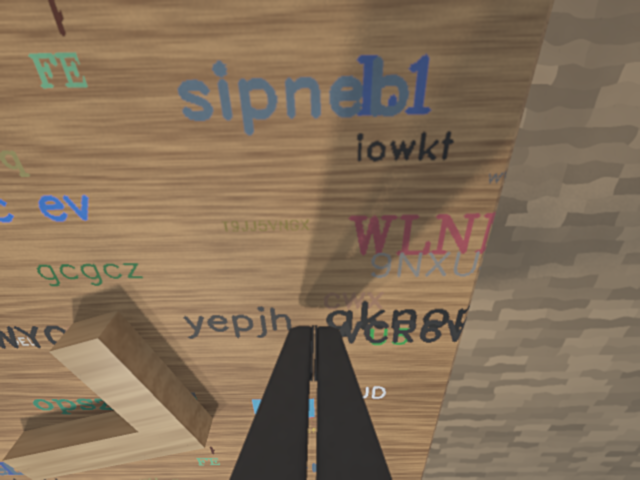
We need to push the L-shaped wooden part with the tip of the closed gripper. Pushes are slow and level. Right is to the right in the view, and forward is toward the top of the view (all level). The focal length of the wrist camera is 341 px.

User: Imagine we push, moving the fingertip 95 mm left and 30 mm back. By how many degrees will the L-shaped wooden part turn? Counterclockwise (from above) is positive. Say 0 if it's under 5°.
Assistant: 32
